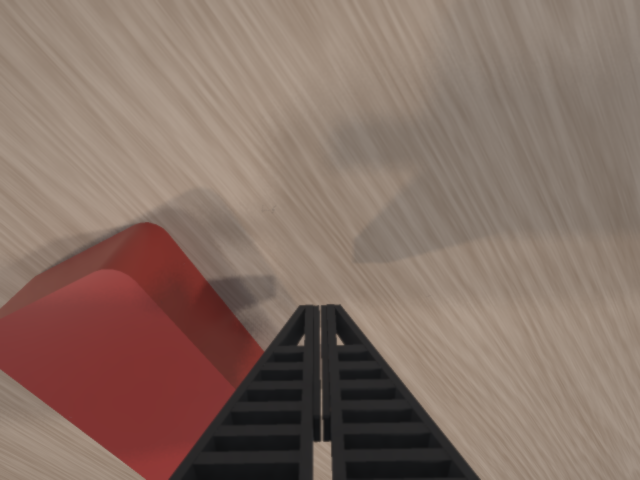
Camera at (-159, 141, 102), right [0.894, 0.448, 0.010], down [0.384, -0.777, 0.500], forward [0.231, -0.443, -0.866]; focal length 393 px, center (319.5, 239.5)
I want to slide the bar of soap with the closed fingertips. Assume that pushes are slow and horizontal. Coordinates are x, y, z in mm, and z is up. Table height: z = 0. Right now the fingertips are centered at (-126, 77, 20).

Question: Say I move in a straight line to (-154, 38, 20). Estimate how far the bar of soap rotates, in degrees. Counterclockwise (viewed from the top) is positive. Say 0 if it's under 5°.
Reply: 0
